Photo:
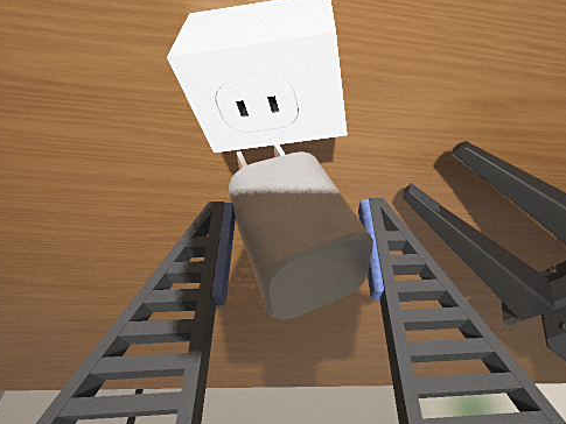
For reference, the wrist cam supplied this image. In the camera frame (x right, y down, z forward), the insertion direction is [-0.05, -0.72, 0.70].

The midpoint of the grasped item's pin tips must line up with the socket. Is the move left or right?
left
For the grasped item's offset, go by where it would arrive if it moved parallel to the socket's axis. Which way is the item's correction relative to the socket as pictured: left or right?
Left
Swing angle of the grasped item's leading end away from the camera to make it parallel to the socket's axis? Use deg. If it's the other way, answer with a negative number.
-10.8
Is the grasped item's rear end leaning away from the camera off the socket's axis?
no
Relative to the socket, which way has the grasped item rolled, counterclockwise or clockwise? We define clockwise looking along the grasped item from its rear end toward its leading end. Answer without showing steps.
clockwise
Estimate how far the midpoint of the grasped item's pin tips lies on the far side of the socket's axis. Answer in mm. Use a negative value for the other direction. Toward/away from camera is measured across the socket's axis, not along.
-2.3
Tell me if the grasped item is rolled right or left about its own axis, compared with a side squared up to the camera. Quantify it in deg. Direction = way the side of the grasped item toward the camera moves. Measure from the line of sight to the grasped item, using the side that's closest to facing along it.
right, 15.5°
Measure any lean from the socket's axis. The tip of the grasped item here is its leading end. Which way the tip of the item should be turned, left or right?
It should be turned to the right.
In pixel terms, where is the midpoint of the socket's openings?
(257, 106)
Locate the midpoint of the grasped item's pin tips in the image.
(258, 154)
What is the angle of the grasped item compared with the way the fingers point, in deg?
23.5°
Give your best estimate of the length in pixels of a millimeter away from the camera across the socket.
2.0
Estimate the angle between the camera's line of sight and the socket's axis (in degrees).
36.8°
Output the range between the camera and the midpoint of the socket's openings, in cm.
14.5 cm
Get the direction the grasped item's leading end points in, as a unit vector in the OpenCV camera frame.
[-0.41, -0.58, 0.70]
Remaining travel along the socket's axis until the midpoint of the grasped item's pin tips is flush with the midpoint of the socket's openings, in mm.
29.4 mm
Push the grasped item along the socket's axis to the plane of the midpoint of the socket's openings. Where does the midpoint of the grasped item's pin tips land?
(264, 102)
